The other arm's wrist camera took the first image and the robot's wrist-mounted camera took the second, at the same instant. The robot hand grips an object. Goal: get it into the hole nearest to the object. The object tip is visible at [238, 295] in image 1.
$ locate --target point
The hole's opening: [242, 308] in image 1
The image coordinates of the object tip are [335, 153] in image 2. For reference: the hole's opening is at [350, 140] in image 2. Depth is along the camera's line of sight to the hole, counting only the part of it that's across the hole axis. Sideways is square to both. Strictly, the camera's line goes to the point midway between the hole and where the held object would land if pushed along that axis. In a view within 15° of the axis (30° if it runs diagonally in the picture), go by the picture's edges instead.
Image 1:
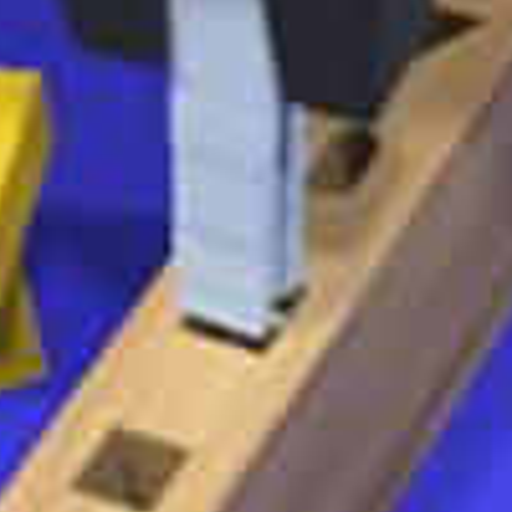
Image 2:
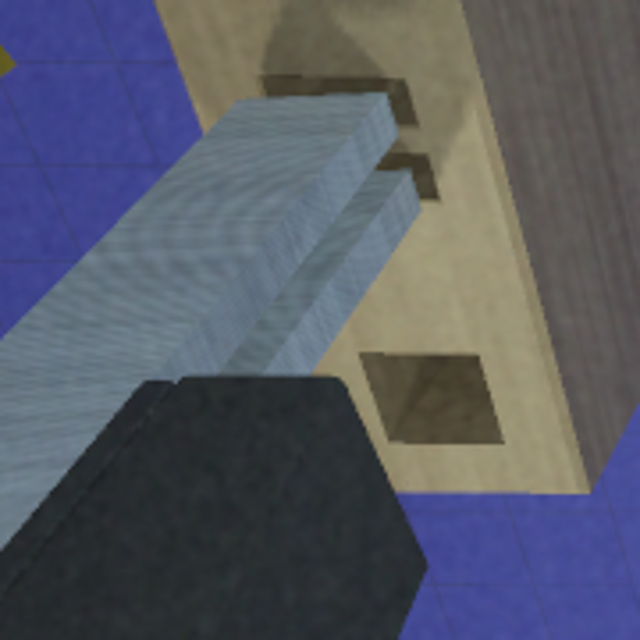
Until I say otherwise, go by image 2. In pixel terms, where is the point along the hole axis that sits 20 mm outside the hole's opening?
[205, 287]

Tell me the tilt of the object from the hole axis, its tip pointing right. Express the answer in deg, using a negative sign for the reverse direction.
-3

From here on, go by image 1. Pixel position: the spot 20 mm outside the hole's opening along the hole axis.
[222, 180]

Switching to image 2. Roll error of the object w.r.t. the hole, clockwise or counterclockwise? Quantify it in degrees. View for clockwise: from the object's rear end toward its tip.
Counterclockwise, 1°

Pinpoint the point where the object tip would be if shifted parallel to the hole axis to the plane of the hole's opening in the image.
[347, 140]

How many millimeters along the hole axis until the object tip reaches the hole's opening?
2 mm

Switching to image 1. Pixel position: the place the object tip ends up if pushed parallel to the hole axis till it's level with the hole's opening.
[240, 307]

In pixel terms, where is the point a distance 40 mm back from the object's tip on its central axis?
[239, 31]

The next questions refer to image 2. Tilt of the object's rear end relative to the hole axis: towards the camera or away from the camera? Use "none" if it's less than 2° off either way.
Towards

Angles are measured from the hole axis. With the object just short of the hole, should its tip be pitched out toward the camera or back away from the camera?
Out toward the camera
